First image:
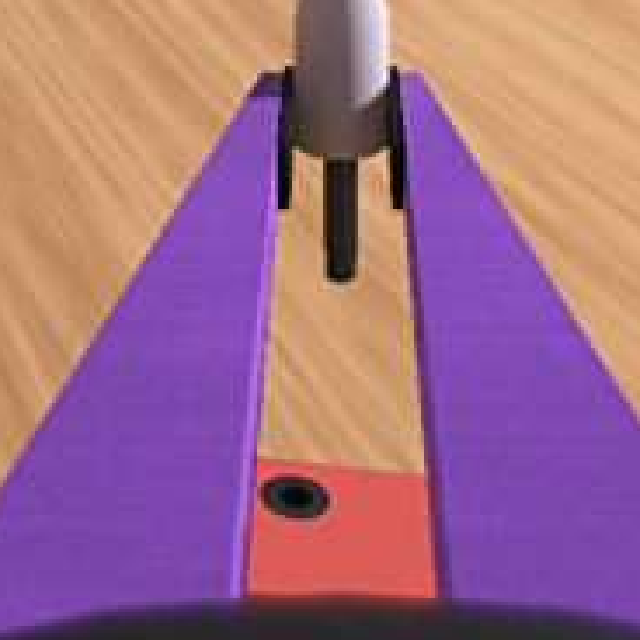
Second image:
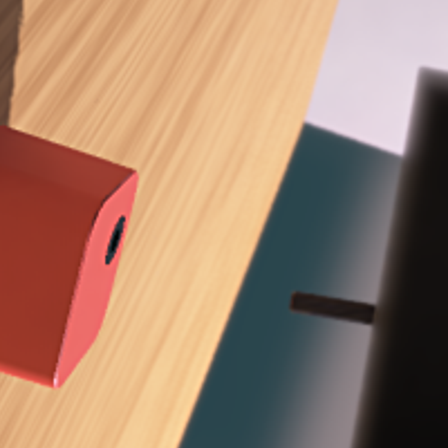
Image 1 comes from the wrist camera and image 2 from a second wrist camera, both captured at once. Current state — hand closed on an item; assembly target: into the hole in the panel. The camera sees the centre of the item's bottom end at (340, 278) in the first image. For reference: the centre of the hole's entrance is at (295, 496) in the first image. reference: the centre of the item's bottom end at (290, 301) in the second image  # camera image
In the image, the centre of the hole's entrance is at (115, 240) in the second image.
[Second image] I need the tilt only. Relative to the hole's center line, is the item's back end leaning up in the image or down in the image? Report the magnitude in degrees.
up, 9°
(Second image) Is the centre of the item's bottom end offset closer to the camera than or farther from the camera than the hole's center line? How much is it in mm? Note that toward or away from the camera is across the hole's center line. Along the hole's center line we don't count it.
farther, 1 mm
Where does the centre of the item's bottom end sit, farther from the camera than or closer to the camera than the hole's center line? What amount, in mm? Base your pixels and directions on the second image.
farther, 1 mm
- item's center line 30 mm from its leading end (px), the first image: (340, 45)
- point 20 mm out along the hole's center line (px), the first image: (319, 364)
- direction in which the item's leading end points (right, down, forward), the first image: [0.00, 0.93, 0.37]
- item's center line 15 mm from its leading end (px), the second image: (373, 315)
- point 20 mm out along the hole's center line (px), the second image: (225, 276)
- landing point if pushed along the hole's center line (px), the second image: (114, 243)
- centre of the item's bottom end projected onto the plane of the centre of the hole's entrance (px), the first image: (301, 496)
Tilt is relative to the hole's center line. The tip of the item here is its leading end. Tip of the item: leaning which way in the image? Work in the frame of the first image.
Right
